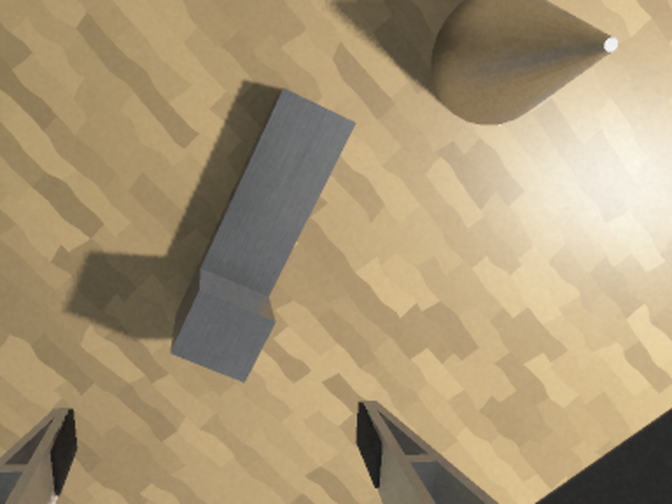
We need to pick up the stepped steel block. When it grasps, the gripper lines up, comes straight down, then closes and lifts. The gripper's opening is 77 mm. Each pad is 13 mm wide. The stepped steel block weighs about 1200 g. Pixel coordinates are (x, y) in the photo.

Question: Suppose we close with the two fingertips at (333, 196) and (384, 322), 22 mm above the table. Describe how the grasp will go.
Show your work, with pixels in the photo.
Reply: Way in: clear.
Between the pads: nothing. They close 46 mm to the side of it.
Answer: The fingers miss it, and close on air.
